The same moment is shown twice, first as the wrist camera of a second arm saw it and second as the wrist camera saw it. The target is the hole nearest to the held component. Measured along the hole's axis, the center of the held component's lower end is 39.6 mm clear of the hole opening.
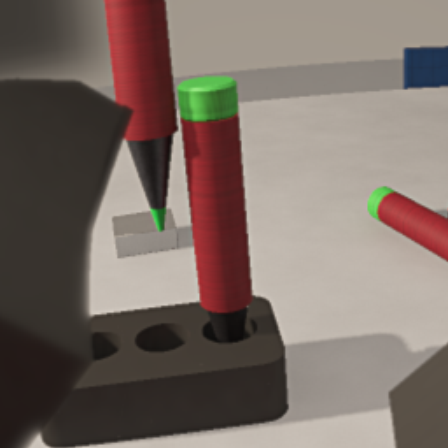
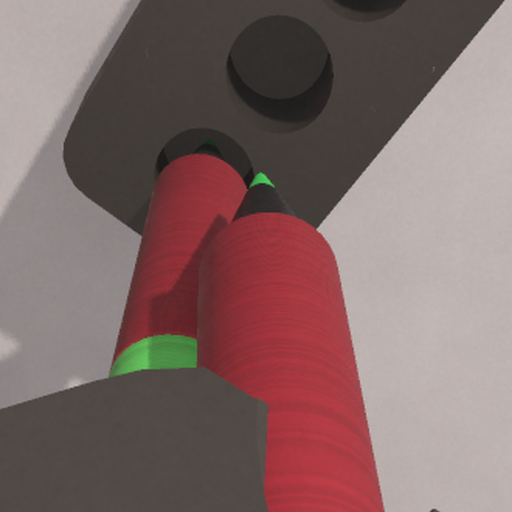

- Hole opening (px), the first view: (162, 337)
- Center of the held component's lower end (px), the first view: (161, 230)
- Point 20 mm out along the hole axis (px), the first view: (154, 286)
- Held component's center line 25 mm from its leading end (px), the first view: (152, 155)
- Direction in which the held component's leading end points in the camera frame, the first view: [0.06, 0.88, 0.47]
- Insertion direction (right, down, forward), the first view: [0.05, 0.86, 0.51]
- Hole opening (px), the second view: (279, 76)
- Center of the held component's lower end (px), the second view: (260, 179)
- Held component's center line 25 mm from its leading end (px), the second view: (266, 255)
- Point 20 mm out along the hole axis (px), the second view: (280, 112)
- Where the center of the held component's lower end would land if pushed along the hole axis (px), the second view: (262, 97)
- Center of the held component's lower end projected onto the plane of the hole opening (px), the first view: (175, 336)

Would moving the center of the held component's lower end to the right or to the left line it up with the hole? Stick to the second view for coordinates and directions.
Right

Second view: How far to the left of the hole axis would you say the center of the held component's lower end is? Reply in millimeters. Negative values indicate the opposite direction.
3.0

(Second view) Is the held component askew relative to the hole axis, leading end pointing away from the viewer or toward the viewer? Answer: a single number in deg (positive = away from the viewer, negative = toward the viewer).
-2

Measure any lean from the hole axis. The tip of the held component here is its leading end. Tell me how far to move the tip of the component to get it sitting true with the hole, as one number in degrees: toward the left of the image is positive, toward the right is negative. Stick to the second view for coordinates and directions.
-3°

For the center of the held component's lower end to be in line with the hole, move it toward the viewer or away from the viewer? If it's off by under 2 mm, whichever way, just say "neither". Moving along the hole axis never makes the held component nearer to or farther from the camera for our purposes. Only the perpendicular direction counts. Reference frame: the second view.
Toward

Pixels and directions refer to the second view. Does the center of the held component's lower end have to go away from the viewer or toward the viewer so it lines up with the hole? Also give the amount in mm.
3.6 mm toward
